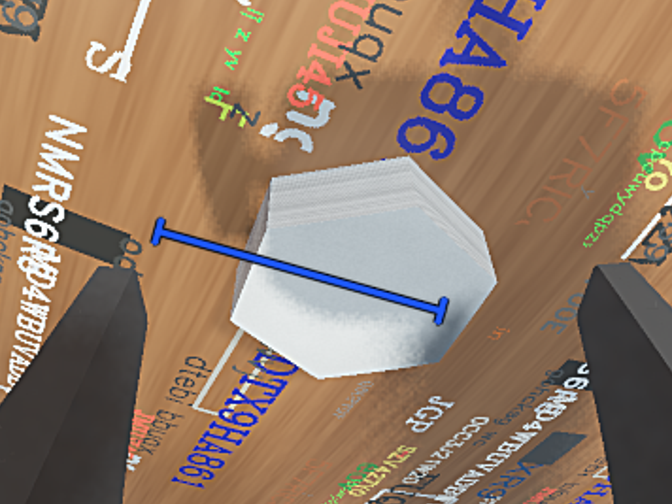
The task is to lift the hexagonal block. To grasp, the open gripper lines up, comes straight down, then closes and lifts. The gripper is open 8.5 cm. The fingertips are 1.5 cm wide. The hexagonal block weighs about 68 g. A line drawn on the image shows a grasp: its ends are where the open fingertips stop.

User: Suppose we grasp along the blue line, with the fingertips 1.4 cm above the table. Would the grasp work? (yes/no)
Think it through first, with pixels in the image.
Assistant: Open fingertips: [158, 231] and [441, 310]
Way in: a finger hits the hexagonal block at [434, 340].
Answer: no
